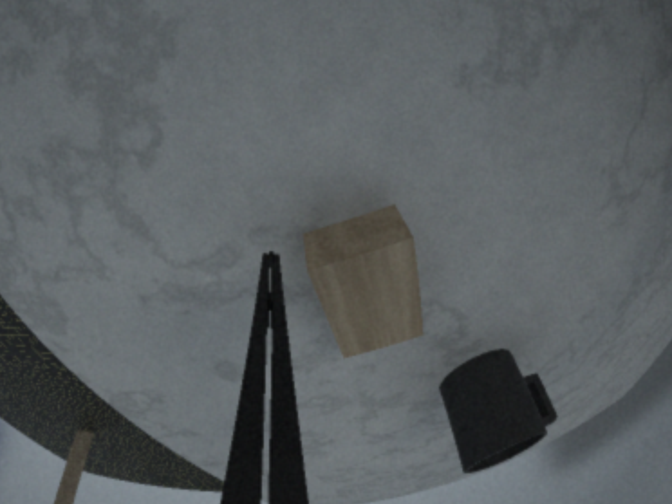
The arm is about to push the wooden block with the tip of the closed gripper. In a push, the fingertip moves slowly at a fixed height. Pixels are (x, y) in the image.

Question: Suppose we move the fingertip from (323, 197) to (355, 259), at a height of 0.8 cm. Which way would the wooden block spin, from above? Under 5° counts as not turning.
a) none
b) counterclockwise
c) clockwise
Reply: a

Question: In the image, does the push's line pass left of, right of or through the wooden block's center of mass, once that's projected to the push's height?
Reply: Through it
